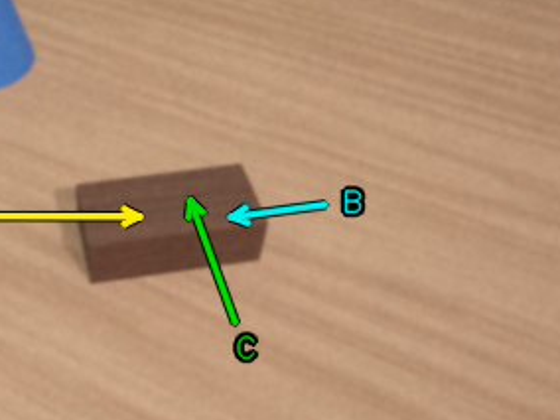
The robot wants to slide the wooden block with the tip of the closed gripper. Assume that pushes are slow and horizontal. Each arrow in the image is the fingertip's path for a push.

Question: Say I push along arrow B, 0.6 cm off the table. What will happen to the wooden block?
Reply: It slides along with almost no turn.
